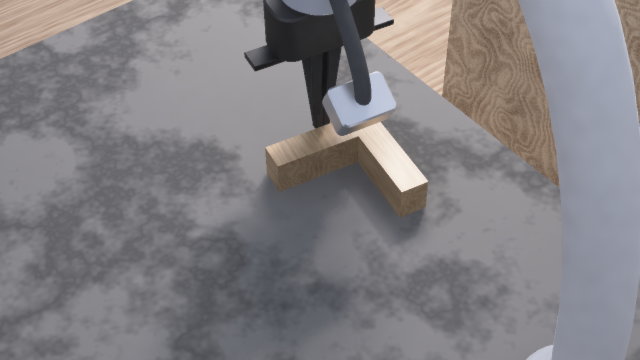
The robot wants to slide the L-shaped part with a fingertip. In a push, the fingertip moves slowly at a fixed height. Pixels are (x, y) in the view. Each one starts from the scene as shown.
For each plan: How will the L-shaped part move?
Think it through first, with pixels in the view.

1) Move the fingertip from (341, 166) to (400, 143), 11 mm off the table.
Center of mass: (352, 158)
Looking along the push, its line passes 1 mm left of the center of mass.
That leaves almost no lever to turn it.
Answer: It slides along with almost no turn.

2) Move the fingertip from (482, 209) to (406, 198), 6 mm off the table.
Center of mass: (352, 158)
Looking along the push, its line passes 28 mm left of the center of mass.
Pushing on the left turns it clockwise.
Answer: It slides, and turns clockwise by about 10° (seen from above).
